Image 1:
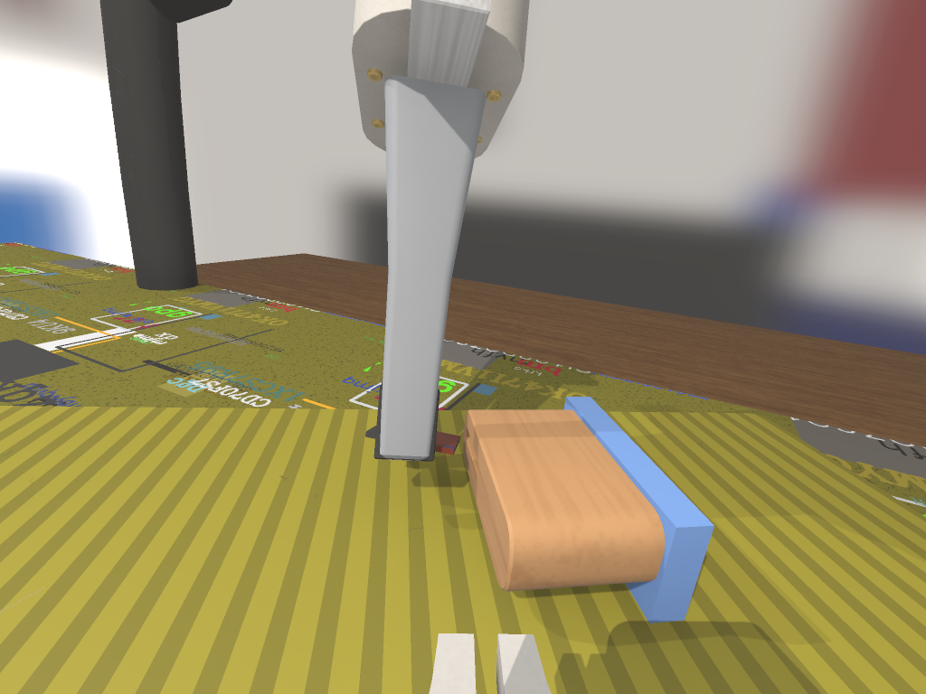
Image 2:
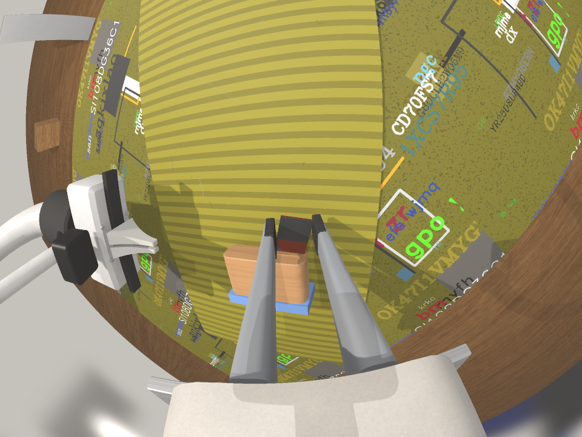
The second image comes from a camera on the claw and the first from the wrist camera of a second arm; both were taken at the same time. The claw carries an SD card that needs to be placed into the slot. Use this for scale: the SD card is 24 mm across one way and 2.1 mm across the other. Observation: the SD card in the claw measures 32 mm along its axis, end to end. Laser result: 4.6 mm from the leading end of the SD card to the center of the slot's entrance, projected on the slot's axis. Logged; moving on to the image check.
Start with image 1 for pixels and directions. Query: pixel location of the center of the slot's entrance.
(471, 450)
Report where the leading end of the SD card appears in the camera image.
(457, 444)
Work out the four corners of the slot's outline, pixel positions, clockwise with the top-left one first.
(466, 426), (479, 465), (478, 476), (465, 436)
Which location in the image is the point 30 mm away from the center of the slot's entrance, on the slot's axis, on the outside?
(388, 451)
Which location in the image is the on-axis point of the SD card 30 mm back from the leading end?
(380, 429)
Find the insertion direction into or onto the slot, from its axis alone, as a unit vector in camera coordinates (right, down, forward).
[0.99, 0.02, 0.17]
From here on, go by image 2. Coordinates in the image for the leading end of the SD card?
(289, 251)
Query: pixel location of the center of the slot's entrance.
(283, 256)
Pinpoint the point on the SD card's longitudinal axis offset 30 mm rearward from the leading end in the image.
(297, 220)
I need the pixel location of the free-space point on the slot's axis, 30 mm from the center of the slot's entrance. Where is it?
(279, 222)
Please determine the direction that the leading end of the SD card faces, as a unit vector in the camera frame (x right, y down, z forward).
[-0.19, 0.83, 0.52]
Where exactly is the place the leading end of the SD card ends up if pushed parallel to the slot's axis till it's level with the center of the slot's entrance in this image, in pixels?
(290, 256)
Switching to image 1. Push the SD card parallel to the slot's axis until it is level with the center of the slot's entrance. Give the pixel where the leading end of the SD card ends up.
(469, 444)
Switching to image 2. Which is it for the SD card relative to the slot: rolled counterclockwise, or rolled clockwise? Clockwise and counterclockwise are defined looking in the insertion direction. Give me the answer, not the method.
counterclockwise
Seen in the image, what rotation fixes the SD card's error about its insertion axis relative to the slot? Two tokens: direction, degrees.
clockwise 18
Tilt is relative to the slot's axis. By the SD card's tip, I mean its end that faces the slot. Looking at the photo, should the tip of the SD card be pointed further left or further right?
It should be pointed further right.
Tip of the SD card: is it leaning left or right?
Left.
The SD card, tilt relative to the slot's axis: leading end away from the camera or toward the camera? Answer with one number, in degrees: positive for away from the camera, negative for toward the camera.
10
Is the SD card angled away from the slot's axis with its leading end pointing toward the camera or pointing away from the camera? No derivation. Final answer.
away
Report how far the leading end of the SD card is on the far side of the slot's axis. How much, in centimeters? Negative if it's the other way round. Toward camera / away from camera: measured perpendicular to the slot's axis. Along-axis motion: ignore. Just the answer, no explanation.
-0.09
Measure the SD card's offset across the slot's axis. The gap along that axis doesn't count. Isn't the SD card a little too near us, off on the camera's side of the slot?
Yes
